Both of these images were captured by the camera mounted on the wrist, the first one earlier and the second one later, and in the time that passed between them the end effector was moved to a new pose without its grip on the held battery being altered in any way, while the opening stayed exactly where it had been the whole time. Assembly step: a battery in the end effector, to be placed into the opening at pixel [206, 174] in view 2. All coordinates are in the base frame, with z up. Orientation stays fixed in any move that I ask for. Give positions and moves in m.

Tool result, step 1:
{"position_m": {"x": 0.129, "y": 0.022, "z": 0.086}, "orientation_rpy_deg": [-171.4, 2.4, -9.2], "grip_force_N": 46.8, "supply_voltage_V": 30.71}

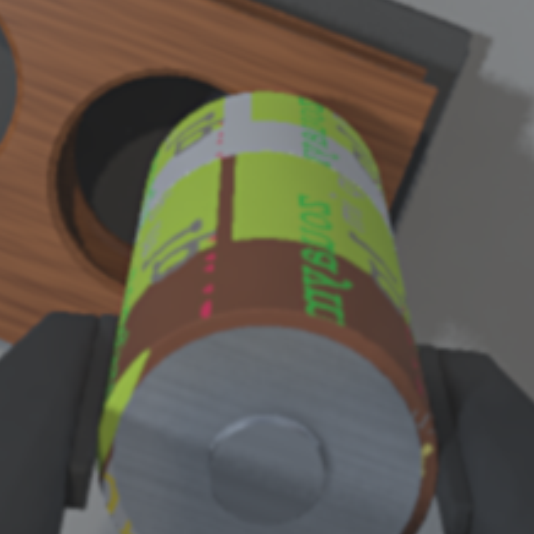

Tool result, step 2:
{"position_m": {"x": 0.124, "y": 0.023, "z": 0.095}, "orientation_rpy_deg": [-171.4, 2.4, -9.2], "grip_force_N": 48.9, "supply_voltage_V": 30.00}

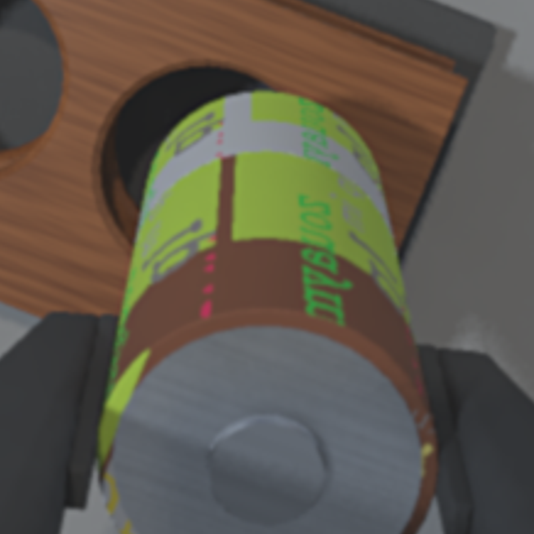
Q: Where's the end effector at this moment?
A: {"x": 0.124, "y": 0.023, "z": 0.095}

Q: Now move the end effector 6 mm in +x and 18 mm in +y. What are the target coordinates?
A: {"x": 0.130, "y": 0.041, "z": 0.095}

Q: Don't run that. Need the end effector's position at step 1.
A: {"x": 0.129, "y": 0.022, "z": 0.086}
